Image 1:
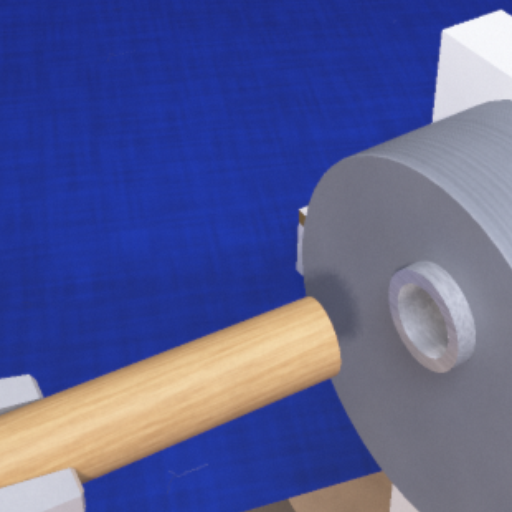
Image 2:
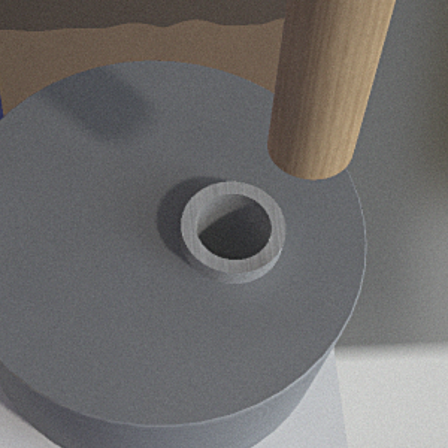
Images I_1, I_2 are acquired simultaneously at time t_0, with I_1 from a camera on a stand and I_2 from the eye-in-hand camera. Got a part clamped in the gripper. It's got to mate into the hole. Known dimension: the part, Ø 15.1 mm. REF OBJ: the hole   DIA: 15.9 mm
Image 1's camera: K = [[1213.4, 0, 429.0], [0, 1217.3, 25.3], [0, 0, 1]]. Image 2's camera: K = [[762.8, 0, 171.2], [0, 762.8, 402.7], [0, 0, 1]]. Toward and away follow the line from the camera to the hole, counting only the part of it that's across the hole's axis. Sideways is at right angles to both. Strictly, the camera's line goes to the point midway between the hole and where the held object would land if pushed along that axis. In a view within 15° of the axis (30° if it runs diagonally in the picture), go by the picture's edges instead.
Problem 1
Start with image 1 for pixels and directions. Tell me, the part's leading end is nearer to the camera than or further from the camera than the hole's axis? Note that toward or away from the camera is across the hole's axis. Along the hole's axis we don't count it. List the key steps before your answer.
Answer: Image 1: tip at [320, 336], hole at [422, 320]
Image 2: tip at [310, 146], hole at [233, 226]
Let g be the gap along the axis, d the offset away from image 1's camera, and s the offset downward in image 1
s ≈ -6.2 mm
In image 1 it looks 17.9 mm out along the axis: 0.86 g + 0.51 d + 0.01 s = 17.9
In image 2 it looks 10.3 mm across the axis (right is positive): -0.92 d - 0.38 s = 10.3
Solving: g = 26.0 mm, d = -8.6 mm
Answer: nearer
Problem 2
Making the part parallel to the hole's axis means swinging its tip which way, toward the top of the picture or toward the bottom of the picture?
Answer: up
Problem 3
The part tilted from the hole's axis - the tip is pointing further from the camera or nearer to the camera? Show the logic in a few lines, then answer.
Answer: If it were straight, the part would be seen about 64° from end-on
It's seen about 70° from end-on
Its tail end leans 70 - 64 = 6° further from the camera, so its tip points nearer to the camera
Answer: nearer
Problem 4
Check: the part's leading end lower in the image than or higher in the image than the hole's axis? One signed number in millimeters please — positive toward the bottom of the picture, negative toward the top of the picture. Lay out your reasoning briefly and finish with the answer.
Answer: Tip at [320, 336], hole at [422, 320]
Gap along the axis ≈ 25.8 mm
Pushed straight in, it lands at [428, 282]
Its miss has a component of 31.7 px toward the top of the picture
Scale that way ≈ 5.15 px/mm
Offset = 31.7 / 5.15 = 6.2 mm
Answer: -6.2
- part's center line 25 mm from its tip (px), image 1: [193, 387]
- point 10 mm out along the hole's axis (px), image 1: [383, 341]
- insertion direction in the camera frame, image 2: [-0.04, 0.33, 0.94]
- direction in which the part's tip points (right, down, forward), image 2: [0.01, 0.44, 0.90]
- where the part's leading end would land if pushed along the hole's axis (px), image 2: [284, 226]
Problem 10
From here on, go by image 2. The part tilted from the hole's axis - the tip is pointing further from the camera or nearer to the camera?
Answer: nearer
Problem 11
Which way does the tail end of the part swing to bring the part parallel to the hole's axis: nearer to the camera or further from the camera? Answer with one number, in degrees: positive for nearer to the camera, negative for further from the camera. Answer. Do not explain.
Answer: +6
